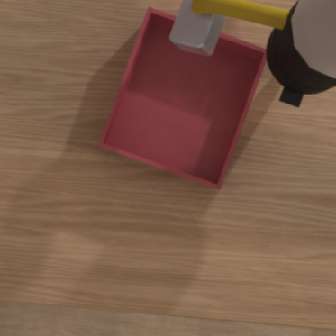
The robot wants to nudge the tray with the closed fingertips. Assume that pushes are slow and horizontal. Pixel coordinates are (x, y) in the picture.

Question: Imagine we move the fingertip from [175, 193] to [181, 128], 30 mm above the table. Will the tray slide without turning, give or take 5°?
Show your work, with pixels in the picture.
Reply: In the picture, it goes mostly up.
The center of mass is at [182, 101].
The push's line passes through the center of mass.
Pushing up, through the center of mass, slides it with almost no turn.
Answer: Yes
